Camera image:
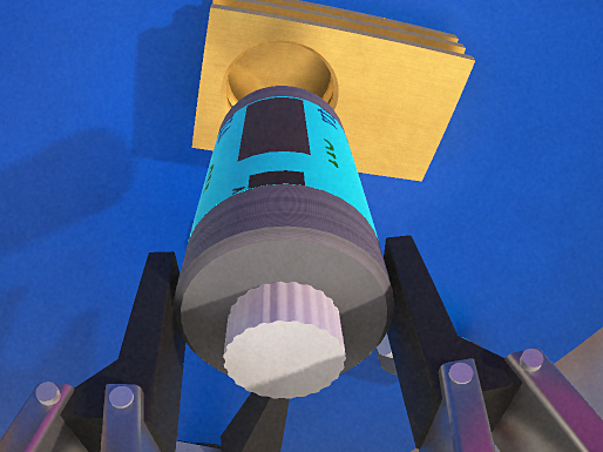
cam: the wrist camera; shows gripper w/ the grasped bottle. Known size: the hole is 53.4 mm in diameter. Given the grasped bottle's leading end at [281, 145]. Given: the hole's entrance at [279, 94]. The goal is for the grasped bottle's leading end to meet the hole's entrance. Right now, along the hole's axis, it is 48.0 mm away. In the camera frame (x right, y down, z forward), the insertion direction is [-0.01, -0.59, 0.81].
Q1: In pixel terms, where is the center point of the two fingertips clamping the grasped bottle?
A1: [282, 278]
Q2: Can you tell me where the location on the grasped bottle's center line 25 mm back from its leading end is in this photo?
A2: [282, 174]
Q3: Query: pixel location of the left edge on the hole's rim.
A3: [225, 96]
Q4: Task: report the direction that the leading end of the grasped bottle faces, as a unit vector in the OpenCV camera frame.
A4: [0.01, -0.41, 0.91]
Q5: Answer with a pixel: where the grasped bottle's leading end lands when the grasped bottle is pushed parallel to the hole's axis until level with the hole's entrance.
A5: [279, 86]
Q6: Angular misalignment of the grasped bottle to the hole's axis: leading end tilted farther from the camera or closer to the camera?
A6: farther
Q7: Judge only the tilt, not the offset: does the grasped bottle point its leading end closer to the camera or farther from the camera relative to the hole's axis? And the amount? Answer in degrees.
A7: 12 degrees farther
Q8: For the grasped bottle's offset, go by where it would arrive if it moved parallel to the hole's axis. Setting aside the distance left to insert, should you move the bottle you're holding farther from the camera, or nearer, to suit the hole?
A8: Farther
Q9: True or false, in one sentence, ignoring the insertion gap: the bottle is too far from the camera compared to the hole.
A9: False, it is not too far from the camera.
